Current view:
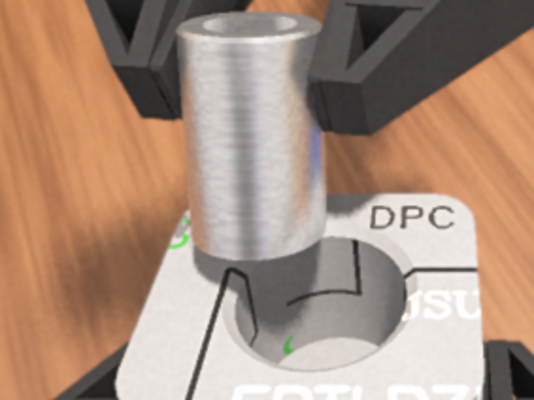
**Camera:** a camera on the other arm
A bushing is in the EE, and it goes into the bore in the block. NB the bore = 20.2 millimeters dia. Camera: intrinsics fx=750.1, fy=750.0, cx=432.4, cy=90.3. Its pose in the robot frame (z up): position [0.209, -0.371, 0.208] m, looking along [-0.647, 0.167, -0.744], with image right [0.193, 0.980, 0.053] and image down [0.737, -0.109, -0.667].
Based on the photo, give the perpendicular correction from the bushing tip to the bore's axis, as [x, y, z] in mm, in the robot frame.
[6.3, 6.3, 1.7]
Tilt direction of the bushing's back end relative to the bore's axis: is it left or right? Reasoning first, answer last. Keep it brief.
Tip at [260, 227]
20 mm back along its center line: [252, 65]
If it were straight, that would be at [236, 87]
The difference has a component of 18.0 px right
At about 9.5 px/mm, that's 18.0 / 9.5 = 1.9 mm
Its back end leans asin(1.9 / 20) = 5° that way, so its tip points left
Answer: Right
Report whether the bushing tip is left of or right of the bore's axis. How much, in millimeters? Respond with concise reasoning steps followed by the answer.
Tip at [260, 227], bore at [321, 289]
Gap along the axis ≈ 4.9 mm
Pushed straight in, it lands at [265, 257]
Its miss has a component of 50.8 px left
Scale that way ≈ 8.54 px/mm
Offset = 50.8 / 8.54 = 5.9 mm
Answer: 5.9 mm left
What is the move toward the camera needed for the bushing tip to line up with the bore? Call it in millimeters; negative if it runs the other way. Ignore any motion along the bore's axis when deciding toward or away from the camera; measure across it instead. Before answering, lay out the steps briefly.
Tip at [260, 227], bore at [321, 289]
Gap along the axis ≈ 4.9 mm
Pushed straight in, it lands at [265, 257]
Its miss has a component of 41.8 px away from the camera
Scale that way ≈ 6.09 px/mm
Offset = 41.8 / 6.09 = 6.9 mm
Answer: 6.9
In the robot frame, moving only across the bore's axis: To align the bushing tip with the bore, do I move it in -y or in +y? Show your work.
Move right ≈ 5.9 mm, along [-0.06, 1.00, -0.02]
Move away from the camera ≈ -6.9 mm, along [-0.96, -0.06, -0.26]
y: 5.9 × 1.0 + -6.9 × -0.06 = 6.3 mm
Answer: +y
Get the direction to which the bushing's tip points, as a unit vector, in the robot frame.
[0.52, -0.08, -0.85]
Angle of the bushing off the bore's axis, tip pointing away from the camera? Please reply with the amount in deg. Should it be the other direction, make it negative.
-16
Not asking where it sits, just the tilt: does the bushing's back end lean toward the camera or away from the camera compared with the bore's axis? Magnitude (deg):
16° away
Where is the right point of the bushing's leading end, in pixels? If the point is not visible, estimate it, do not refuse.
[326, 221]
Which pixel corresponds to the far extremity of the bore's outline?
[310, 230]
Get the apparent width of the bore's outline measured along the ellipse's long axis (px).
176
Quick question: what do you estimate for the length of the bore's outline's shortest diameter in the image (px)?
130
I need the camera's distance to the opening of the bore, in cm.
9.2 cm
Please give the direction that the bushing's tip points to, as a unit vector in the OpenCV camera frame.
[-0.02, 0.96, 0.28]
